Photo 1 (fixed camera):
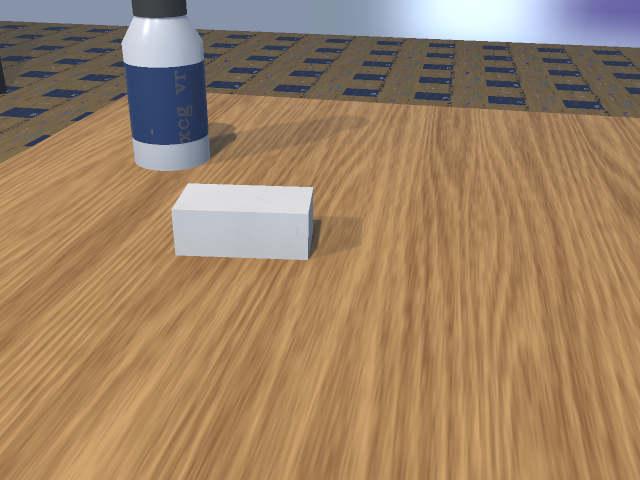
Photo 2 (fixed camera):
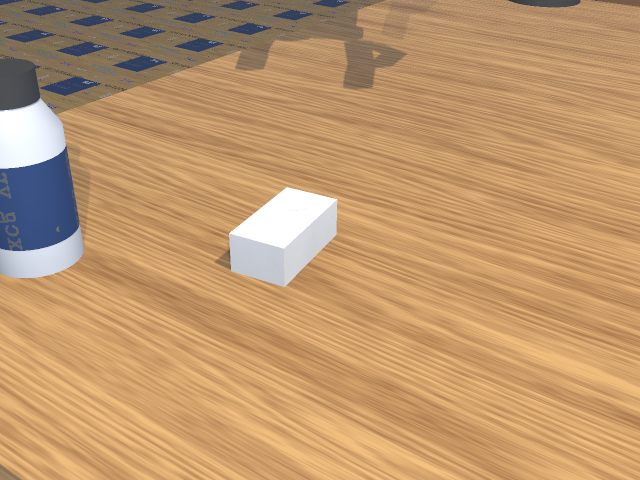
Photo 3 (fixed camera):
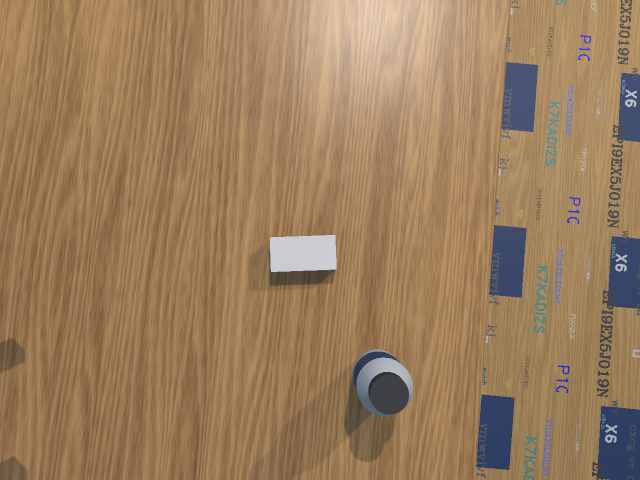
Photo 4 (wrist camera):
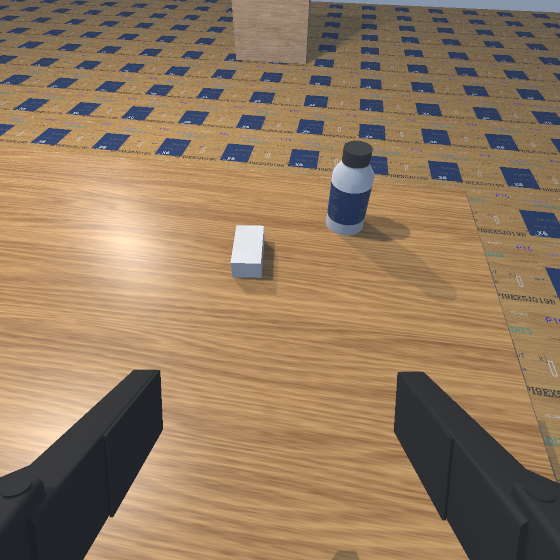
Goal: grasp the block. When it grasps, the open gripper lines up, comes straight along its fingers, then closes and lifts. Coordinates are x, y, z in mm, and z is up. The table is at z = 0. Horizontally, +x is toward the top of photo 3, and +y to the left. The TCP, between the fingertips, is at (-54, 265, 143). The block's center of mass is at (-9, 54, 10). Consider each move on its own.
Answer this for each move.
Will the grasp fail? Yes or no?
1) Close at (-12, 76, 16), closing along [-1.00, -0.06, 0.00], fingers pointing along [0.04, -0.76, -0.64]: No
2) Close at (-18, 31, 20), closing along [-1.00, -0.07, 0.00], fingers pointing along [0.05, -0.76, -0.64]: No
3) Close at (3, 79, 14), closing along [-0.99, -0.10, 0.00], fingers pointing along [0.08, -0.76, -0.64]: No
